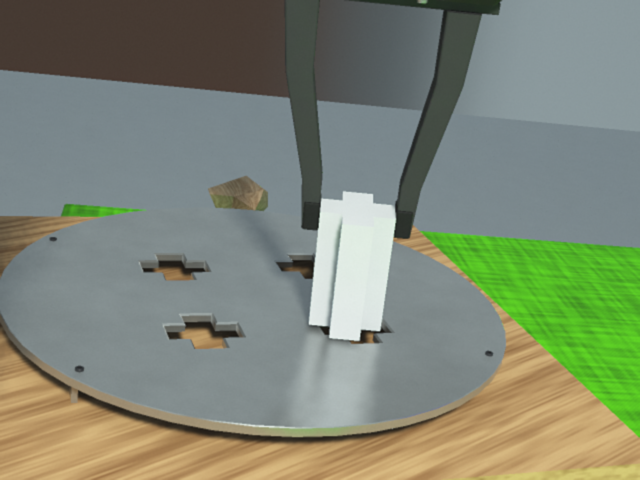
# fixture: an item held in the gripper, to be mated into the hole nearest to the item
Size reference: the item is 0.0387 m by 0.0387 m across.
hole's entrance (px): (354, 326)
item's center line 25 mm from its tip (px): (349, 280)
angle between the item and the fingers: 0.0°
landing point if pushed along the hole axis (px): (343, 326)

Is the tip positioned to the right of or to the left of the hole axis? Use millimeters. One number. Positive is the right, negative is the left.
-6.0

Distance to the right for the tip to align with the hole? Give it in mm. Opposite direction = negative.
6.0

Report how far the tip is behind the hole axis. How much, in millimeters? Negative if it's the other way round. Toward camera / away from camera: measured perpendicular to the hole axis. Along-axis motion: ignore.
-2.3

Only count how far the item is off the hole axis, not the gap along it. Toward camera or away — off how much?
2.3 mm toward the camera.

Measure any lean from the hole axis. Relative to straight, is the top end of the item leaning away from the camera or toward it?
It leans 7.1 degrees toward the camera.

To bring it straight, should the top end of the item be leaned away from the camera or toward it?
Lean it 7.1 degrees away from the camera.

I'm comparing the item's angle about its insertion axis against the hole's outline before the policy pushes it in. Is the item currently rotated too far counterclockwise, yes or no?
No.
